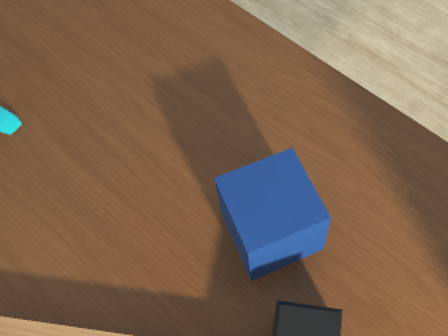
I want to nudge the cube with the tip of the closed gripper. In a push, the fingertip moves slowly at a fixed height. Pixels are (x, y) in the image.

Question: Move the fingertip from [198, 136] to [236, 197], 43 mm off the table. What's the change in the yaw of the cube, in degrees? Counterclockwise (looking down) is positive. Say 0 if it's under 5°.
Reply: 11
